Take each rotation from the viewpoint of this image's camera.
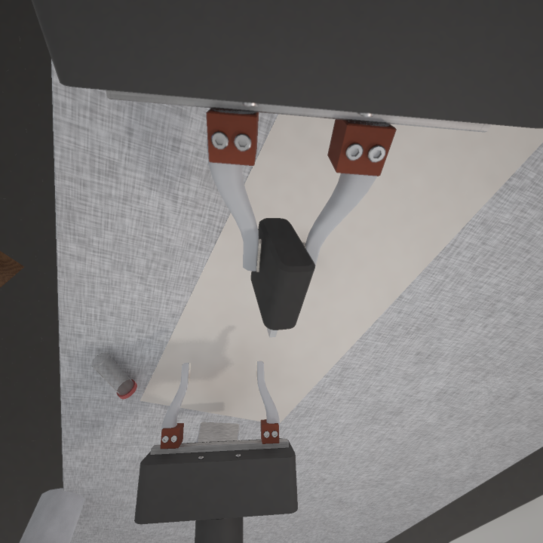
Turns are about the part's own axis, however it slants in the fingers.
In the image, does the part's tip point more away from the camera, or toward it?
Away

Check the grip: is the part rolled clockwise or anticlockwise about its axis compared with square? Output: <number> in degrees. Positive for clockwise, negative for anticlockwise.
-15

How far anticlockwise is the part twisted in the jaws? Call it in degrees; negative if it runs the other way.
15
